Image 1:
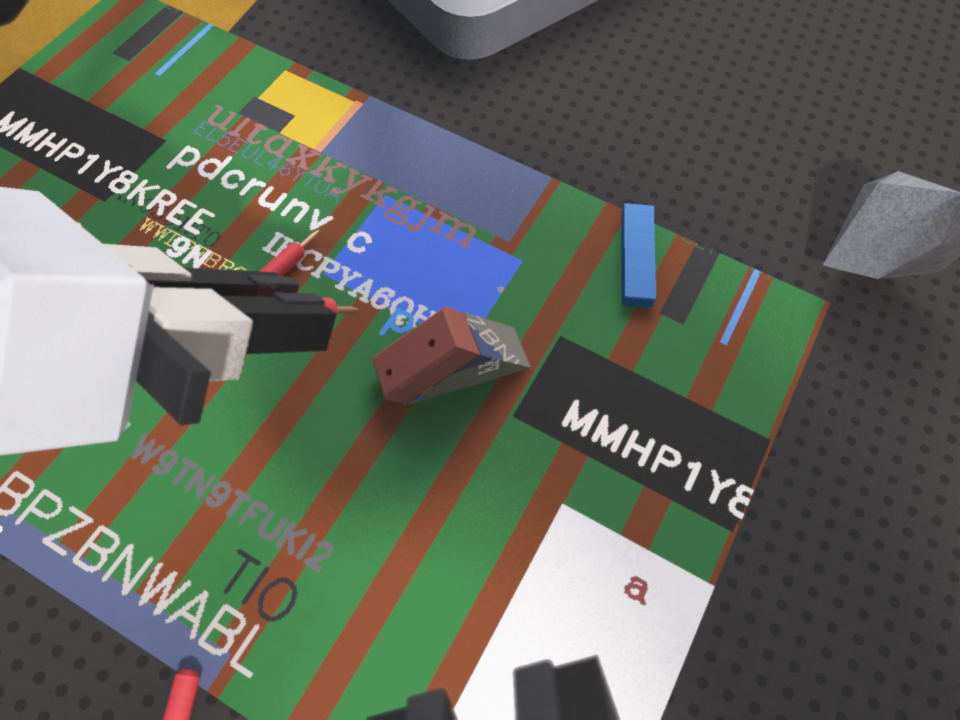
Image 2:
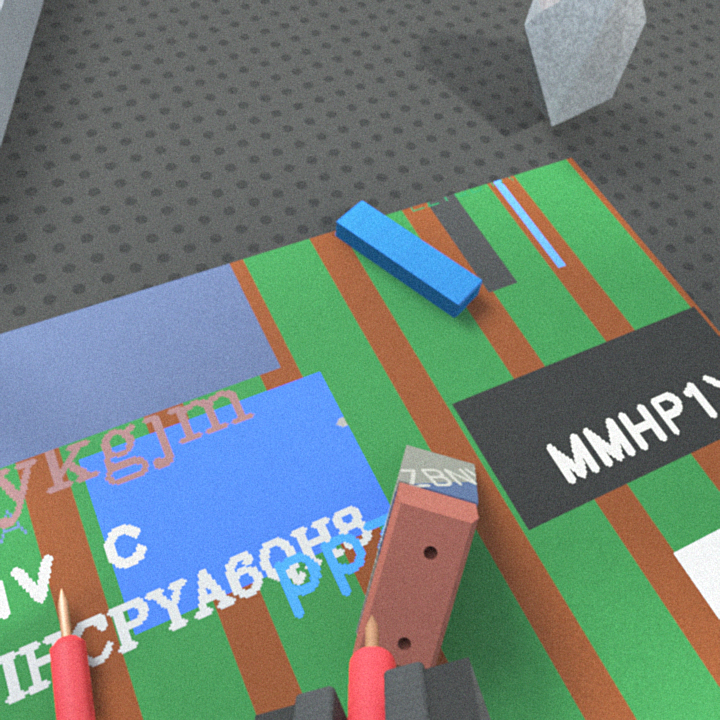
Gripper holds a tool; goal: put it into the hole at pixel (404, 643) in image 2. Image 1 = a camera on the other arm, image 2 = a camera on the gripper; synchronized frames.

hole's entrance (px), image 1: (389, 372)
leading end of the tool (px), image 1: (360, 310)
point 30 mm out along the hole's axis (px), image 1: (338, 358)
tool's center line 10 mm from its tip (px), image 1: (339, 310)
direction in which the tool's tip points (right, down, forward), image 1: [0.65, -0.04, 0.76]
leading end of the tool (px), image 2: (372, 615)
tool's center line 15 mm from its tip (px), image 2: (372, 666)
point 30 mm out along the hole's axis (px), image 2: (398, 707)
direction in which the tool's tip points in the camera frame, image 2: [0.01, -0.31, 0.95]
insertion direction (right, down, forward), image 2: [0.10, -0.07, 0.99]
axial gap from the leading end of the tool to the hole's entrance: 0.0319 m
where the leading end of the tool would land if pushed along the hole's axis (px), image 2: (382, 563)
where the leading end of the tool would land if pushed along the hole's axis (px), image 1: (413, 329)
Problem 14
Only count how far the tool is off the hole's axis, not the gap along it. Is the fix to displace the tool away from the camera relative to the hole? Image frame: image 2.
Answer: Yes
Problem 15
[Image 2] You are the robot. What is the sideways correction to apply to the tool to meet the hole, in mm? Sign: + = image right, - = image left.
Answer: +7.9 mm
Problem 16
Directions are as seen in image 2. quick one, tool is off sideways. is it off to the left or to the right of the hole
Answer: to the left
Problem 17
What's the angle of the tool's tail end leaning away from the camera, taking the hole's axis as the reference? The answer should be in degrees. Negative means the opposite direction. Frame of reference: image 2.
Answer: 13
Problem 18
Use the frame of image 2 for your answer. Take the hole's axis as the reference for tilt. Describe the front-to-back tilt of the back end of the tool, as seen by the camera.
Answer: Leaning away from the camera
